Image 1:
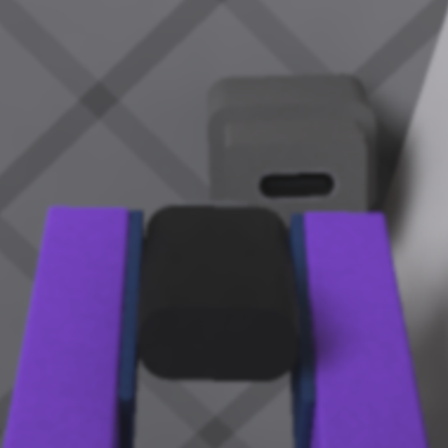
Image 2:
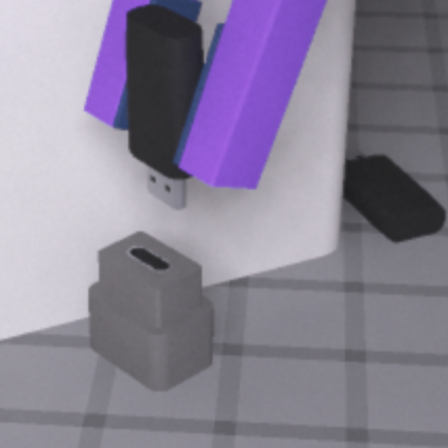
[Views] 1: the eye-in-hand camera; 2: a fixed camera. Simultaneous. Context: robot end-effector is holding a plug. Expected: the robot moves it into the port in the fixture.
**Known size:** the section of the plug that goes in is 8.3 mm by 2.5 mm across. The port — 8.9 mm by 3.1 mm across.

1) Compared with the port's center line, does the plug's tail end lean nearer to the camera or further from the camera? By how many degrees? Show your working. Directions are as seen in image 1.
Leading end at (215, 211)
30 mm back along its center line: (217, 342)
If it were straight, that would be at (219, 347)
The difference has a component of 4.8 px nearer to the camera
At about 11.11 px/mm, that's 4.8 / 11.11 = 0.4 mm
Its tail end leans asin(0.4 / 30) = 1° that way, so its leading end points further from the camera
Answer: Nearer, 1 deg
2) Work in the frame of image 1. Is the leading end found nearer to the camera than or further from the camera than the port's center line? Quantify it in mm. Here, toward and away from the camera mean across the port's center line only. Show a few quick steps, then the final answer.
Image 1: leading end at (215, 211), port at (296, 185)
Image 2: leading end at (167, 199), port at (149, 259)
Let g be the gap along the axis, d the offset away from image 1's camera, and s the offset to the right in image 1
s ≈ -9.0 mm
In image 1 it looks 1.2 mm out along the axis: 0.36 g + 0.93 d + 0.07 s = 1.2
In image 2 it looks 9.4 mm out along the axis: 0.84 g + 0.38 d + 0.38 s = 9.4
Solving: g = 17.4 mm, d = -4.8 mm
Answer: Nearer, 4.8 mm
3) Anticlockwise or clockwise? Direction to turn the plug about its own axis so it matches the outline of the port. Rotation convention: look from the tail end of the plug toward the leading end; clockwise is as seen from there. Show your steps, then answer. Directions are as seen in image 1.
Across its leading end, its midline runs from (175, 210) to (255, 212)
Matched to the port, that would run from (175, 212) to (255, 209)
So it's rolled about 3° clockwise
Answer: Anticlockwise
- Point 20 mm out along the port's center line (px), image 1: (309, 255)
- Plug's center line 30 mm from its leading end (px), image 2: (163, 23)
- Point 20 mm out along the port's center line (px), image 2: (147, 155)
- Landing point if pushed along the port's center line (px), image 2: (167, 291)
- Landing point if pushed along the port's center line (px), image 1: (214, 153)
